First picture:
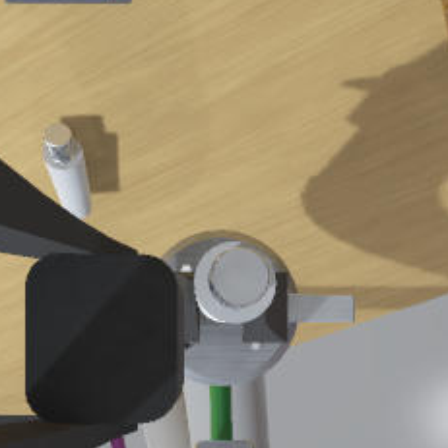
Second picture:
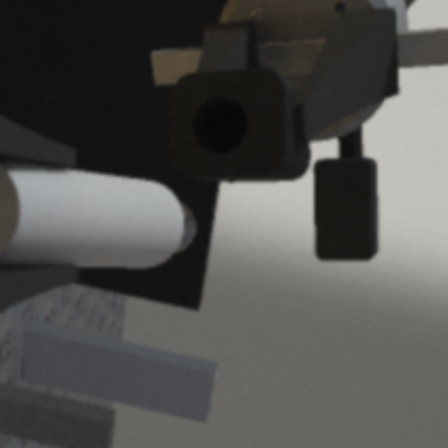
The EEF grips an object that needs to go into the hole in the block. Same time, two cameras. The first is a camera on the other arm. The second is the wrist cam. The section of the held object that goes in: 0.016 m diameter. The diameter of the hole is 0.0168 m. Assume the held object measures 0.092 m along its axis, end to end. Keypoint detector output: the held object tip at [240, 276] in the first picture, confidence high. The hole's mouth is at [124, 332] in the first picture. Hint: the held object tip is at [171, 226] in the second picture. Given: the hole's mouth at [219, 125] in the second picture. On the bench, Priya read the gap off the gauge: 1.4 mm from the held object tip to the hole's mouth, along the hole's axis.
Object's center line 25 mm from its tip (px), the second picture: [134, 223]
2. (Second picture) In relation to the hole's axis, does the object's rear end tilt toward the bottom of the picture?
No
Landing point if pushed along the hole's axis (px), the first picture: [240, 276]
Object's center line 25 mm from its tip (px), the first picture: [234, 283]
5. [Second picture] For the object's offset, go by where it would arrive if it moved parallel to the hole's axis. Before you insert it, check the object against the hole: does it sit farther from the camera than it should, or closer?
Farther
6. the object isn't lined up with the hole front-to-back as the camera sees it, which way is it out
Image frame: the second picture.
back, away from the camera
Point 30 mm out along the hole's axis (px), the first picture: [137, 335]
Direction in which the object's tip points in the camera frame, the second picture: [0.33, 0.02, 0.94]
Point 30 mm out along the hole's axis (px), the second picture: [182, 111]
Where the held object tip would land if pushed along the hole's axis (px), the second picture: [173, 226]
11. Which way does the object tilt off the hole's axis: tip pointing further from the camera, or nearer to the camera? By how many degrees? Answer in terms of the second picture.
2° nearer
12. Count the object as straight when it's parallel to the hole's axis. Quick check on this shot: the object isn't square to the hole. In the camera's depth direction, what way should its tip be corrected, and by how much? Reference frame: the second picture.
Away from the camera, 2°
